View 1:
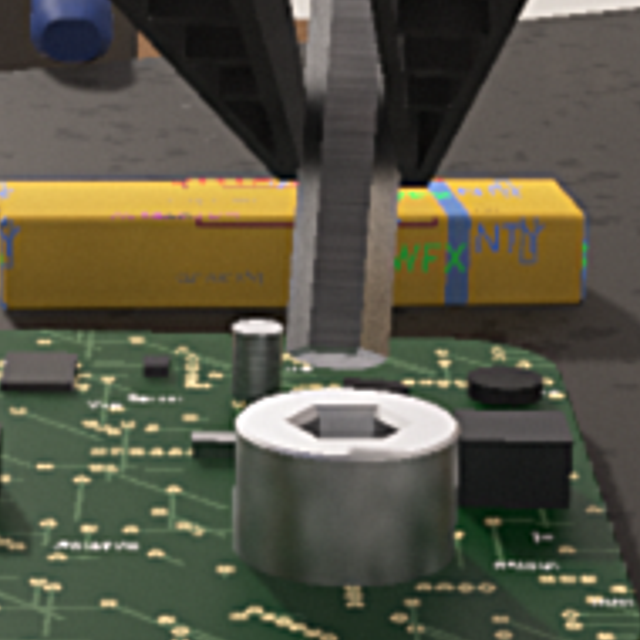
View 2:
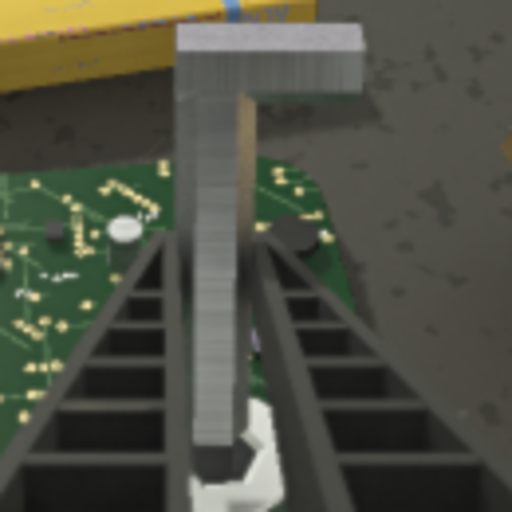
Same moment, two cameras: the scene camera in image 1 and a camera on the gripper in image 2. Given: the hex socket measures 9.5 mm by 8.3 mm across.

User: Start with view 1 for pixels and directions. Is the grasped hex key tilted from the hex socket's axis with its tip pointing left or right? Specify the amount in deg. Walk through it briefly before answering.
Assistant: Tip at [336, 361]
30 mm back along its center line: [359, 27]
If it were straight, that would be at [347, 17]
The difference has a component of 12.5 px right
At about 11.67 px/mm, that's 12.5 / 11.67 = 1.1 mm
Its tail end leans asin(1.1 / 30) = 2° that way, so its tip points left
Final answer: 2° left

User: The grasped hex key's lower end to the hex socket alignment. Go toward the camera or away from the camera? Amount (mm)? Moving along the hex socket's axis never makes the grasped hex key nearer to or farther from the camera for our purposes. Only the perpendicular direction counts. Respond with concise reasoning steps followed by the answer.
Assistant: View 1: tip at [336, 361], hex socket at [348, 421]
View 2: tip at [211, 431], hex socket at [219, 451]
Let g be the gap along the axis, d the offset away from view 1's camera, and s the offset to the right in view 1
s ≈ -1.2 mm
In view 1 it looks 5.2 mm out along the axis: 0.95 g + 0.31 d = 5.2
In view 2 it looks 2.3 mm out along the axis: 0.59 g + 0.8 d + 0.11 s = 2.3
Solving: g = 5.9 mm, d = -1.3 mm
Final answer: 1.3 mm away

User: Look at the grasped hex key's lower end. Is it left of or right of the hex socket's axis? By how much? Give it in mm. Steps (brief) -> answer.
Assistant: Tip at [336, 361], hex socket at [348, 421]
Gap along the axis ≈ 5.8 mm
Pushed straight in, it lands at [334, 425]
Its miss has a component of 14.3 px left
Scale that way ≈ 11.49 px/mm
Offset = 14.3 / 11.49 = 1.2 mm
Final answer: 1.2 mm left

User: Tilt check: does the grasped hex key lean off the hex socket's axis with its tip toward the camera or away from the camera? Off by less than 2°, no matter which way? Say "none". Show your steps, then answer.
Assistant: If it were straight, the grasped hex key would be seen about 73° from end-on
It's seen about 101° from end-on
Its tail end leans 101 - 73 = 28° away from the camera, so its tip points toward the camera
Final answer: toward
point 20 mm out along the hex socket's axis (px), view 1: [355, 198]
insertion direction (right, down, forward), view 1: [-0.05, 0.95, 0.30]
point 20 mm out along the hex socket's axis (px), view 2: [224, 345]
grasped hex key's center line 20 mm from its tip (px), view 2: [213, 273]
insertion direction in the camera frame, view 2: [0.00, 0.72, 0.70]
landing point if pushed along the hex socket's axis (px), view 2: [210, 460]

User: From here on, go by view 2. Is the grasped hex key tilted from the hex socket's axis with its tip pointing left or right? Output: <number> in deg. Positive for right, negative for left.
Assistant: 1
